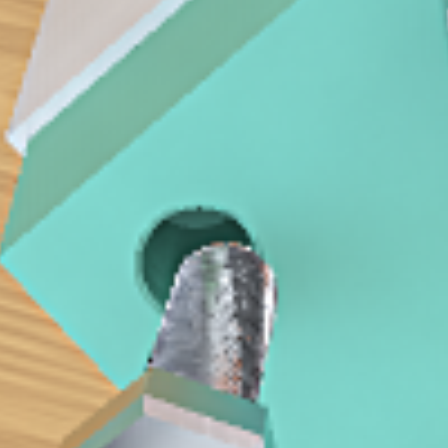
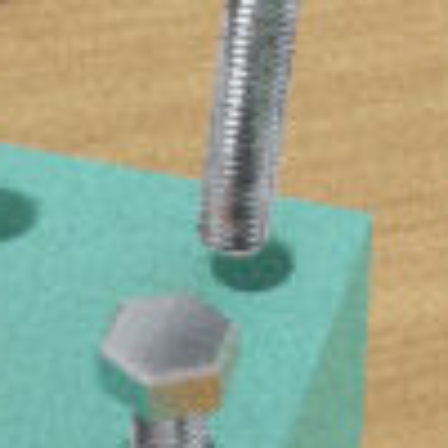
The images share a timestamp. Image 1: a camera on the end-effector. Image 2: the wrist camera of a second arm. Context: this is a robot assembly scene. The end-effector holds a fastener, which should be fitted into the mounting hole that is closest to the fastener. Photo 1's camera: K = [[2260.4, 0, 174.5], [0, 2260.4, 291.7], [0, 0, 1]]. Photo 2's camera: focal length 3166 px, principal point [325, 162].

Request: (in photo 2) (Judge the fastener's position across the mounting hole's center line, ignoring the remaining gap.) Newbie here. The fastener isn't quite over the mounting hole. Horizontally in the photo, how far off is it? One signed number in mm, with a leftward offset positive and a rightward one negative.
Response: +2.1 mm
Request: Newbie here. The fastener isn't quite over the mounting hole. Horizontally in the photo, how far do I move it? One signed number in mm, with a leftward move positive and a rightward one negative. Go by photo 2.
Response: -2.1 mm
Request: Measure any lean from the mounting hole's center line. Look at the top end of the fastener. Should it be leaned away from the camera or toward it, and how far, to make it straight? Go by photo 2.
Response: Toward the camera, 3 degrees
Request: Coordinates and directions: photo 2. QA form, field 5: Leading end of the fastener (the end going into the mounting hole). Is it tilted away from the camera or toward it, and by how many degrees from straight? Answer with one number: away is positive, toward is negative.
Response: -3°
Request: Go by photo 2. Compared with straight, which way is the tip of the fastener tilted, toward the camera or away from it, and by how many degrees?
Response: Toward the camera, 3°
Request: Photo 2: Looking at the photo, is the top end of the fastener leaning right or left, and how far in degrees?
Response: Right, 5°
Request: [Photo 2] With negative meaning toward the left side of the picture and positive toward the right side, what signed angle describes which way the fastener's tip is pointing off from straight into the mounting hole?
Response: -5°
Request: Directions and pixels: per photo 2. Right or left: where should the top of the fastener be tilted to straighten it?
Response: left
